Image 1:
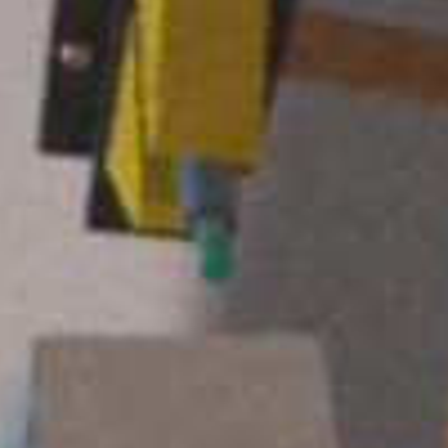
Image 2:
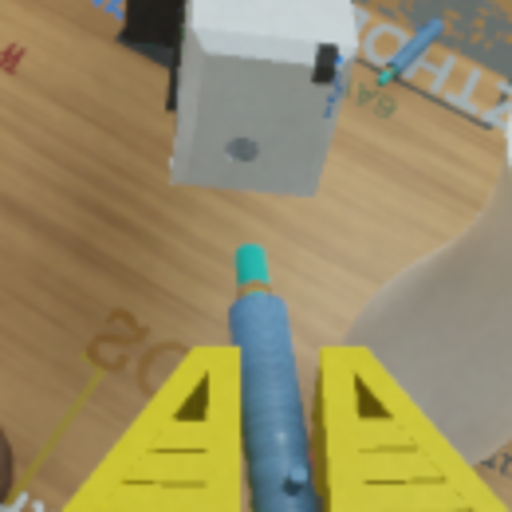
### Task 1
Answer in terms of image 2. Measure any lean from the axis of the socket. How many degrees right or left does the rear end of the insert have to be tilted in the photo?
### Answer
5° left.
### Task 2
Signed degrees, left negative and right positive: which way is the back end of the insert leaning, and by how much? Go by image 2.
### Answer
+5°
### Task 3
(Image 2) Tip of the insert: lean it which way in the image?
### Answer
Right
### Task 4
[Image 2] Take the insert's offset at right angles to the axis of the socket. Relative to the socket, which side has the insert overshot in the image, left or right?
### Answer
Right
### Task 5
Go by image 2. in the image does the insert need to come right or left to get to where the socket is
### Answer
left
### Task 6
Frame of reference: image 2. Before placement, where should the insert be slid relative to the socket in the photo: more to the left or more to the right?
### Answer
It should be slid more to the left.
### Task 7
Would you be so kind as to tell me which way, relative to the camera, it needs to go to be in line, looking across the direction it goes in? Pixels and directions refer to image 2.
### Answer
Toward the camera
